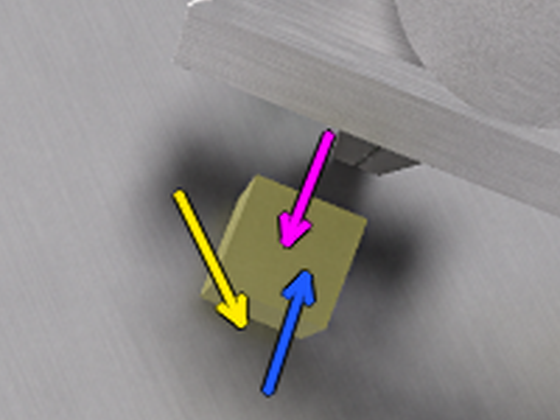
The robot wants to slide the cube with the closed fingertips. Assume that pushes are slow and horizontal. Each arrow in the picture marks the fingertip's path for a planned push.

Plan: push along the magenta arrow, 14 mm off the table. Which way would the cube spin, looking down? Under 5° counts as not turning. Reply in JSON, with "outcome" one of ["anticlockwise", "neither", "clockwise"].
{"outcome": "neither"}
